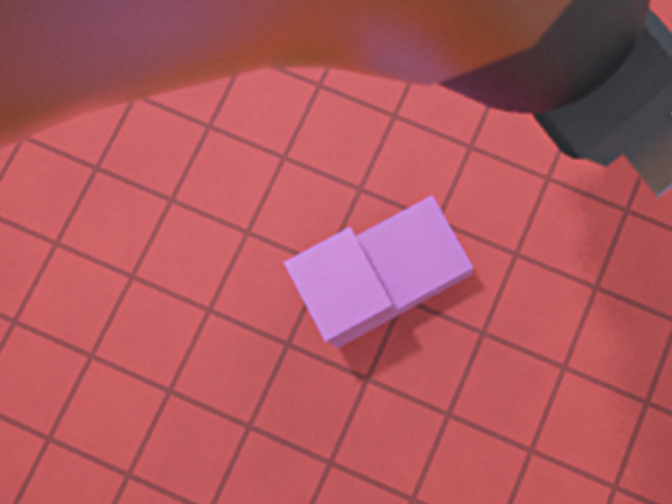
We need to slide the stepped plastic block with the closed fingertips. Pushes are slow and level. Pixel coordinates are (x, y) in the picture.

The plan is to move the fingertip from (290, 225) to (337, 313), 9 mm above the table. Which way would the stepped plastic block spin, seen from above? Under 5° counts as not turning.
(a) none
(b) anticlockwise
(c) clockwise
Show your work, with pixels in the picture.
In the picture, it goes mostly down.
The center of mass is at (371, 276).
The push's line passes left of the center of mass.
Pushing down, left of the center of mass, turns it counterclockwise.
Answer: b
